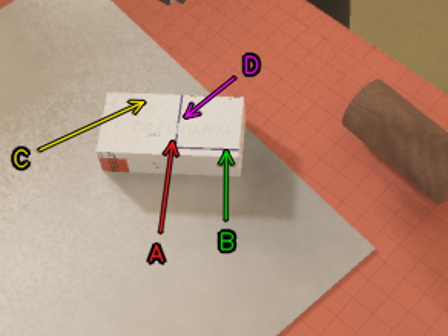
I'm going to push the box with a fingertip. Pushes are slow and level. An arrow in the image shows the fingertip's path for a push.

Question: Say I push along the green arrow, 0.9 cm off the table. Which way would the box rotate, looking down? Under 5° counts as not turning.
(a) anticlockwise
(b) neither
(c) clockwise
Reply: a
